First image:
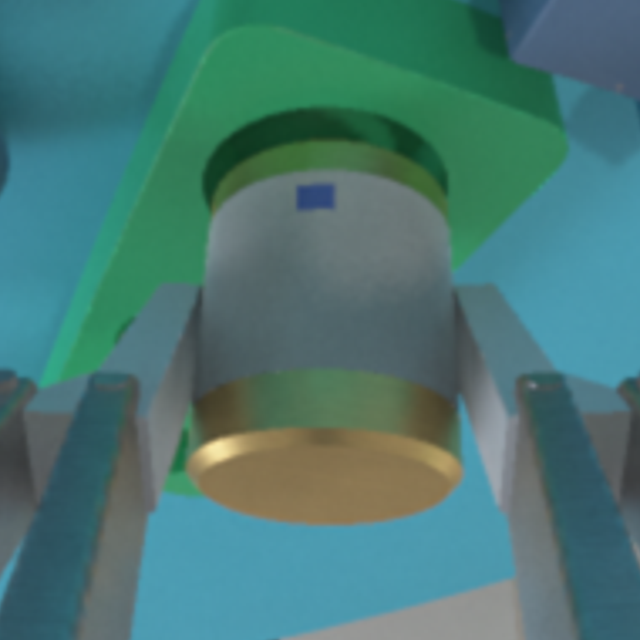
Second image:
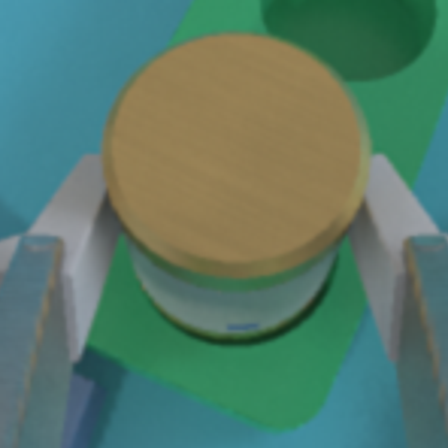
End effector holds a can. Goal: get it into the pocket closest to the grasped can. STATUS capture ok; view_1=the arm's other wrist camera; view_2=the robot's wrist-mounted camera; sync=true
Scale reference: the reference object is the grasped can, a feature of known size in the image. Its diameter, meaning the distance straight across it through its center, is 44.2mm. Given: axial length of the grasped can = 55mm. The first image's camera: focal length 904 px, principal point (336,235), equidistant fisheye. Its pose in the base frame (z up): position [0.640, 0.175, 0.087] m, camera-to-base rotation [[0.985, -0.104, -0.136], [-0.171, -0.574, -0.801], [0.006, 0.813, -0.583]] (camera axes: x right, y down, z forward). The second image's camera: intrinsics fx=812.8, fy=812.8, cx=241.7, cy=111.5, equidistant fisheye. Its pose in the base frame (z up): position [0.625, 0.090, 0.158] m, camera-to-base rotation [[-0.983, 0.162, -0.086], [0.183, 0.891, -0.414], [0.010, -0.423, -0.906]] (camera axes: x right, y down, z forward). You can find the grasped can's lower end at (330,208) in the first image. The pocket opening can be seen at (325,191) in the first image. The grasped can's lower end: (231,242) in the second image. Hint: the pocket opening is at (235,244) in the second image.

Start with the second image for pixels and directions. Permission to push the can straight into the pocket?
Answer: Yes. It's lined up and straight, so slide it straight in.

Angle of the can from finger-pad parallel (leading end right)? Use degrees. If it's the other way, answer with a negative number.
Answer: -1
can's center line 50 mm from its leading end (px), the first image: (324,461)
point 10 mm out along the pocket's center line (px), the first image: (324,234)
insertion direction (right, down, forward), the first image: [-0.01, -0.81, 0.58]
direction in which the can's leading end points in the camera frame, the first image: [0.01, -0.83, 0.56]
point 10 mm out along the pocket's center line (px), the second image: (235,232)
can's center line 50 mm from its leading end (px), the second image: (236,153)
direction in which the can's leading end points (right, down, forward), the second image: [-0.03, 0.44, 0.90]
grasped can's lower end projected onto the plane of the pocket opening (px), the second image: (231,248)
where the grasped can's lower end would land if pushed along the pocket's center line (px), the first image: (330,189)
